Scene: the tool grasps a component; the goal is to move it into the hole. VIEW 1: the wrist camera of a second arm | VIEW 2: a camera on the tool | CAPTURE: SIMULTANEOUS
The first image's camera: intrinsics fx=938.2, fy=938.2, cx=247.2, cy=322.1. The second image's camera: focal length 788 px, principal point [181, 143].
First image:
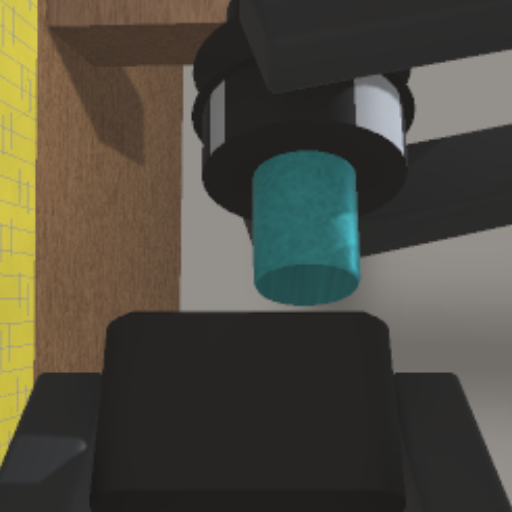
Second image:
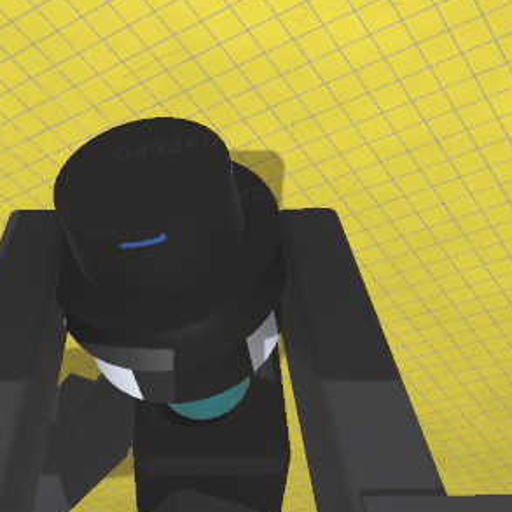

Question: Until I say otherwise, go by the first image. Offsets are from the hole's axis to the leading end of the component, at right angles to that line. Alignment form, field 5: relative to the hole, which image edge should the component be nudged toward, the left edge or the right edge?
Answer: Left edge

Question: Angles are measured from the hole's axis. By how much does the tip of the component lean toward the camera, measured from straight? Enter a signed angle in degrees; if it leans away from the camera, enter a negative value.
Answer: -12°

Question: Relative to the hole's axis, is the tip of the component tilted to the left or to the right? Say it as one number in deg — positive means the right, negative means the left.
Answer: -1

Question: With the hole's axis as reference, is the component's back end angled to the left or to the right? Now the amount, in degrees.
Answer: right, 1°

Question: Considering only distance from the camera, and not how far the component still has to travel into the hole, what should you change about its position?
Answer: Move it closer to the camera
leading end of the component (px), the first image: [307, 285]
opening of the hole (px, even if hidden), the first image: [266, 350]
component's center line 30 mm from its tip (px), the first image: [303, 131]
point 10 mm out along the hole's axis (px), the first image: [265, 297]
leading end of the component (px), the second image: [205, 380]
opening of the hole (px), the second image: [195, 388]
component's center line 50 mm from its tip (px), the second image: [148, 197]
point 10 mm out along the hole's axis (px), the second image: [196, 360]
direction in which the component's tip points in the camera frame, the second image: [0.20, 0.76, 0.62]
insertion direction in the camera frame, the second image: [0.00, 0.77, 0.63]
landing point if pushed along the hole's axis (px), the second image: [204, 418]
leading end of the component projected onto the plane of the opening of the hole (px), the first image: [310, 355]

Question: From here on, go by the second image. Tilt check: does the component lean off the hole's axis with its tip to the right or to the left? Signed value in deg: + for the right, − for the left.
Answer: 12

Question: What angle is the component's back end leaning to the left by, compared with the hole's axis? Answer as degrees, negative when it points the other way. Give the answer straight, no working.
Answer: 12
